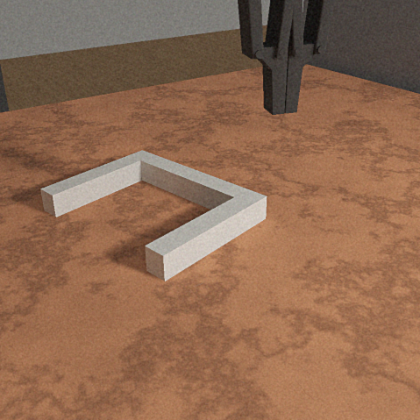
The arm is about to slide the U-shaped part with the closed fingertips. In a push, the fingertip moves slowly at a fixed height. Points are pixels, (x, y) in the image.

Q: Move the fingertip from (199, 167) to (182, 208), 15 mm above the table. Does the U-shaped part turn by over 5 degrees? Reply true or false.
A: true

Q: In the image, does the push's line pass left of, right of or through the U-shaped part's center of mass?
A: Right of it

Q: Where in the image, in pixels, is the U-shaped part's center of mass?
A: (165, 196)

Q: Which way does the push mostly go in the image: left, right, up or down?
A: down
